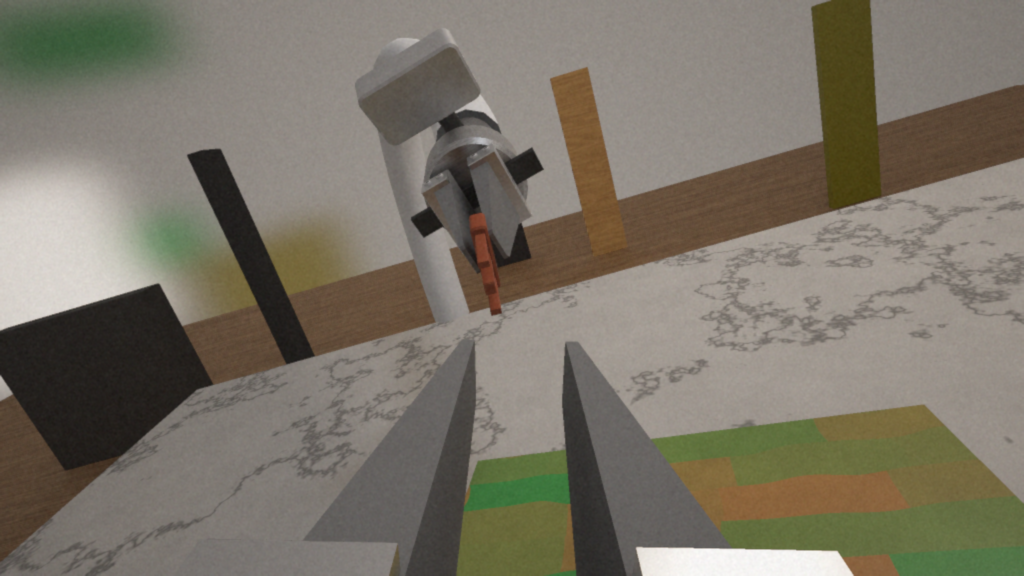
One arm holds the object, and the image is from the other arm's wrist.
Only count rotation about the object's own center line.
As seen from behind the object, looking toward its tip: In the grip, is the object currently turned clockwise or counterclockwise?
Counterclockwise
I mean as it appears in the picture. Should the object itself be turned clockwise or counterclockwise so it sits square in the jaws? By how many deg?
Counterclockwise, 17°
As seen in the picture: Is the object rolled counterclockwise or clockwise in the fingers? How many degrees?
Clockwise, 17°
